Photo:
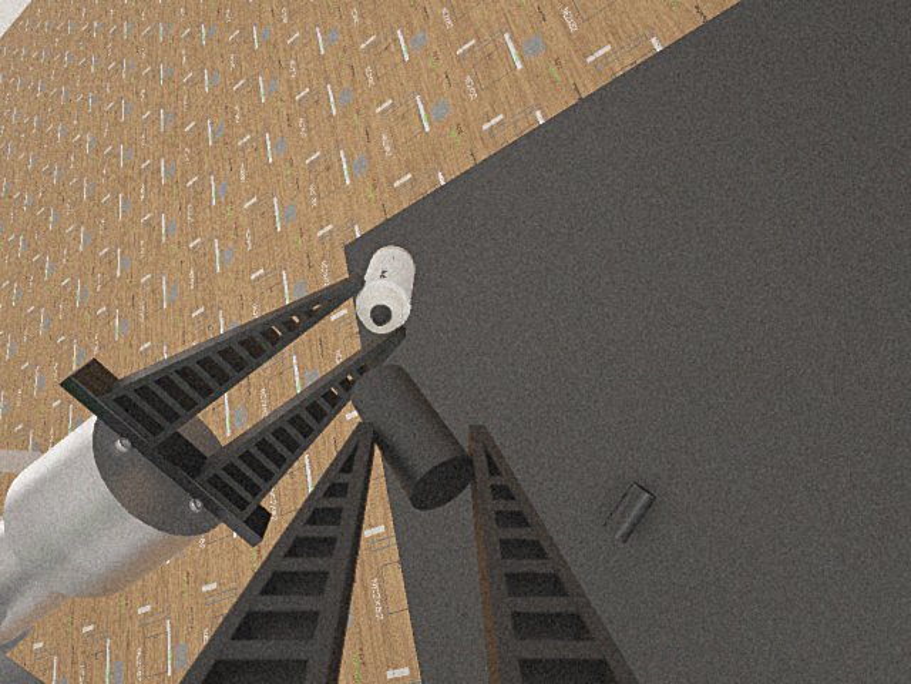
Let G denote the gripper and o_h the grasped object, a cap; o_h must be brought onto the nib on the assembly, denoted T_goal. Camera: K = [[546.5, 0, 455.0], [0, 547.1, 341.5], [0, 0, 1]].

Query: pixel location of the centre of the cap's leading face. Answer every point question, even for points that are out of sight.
(380, 388)

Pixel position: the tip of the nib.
(379, 320)

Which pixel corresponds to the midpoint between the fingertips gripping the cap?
(421, 437)

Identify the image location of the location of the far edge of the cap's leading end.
(372, 412)

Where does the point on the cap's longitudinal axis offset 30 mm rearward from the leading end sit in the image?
(432, 467)

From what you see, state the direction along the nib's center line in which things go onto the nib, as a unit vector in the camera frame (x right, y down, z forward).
[-0.04, -0.40, 0.92]

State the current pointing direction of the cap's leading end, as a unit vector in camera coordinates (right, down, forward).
[-0.50, -0.56, 0.66]

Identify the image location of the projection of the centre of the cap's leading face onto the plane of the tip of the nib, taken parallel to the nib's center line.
(388, 344)

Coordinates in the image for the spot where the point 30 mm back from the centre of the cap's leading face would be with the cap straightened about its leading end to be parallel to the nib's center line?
(368, 452)

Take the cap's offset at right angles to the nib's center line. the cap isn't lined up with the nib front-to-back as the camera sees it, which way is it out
back, away from the camera

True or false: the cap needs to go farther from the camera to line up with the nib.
False

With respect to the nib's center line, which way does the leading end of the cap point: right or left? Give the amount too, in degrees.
Left, 31°

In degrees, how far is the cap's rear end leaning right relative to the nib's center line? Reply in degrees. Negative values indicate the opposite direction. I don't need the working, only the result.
+31

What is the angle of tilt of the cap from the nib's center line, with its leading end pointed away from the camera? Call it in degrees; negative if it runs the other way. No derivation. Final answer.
-9

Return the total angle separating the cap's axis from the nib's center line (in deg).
32°
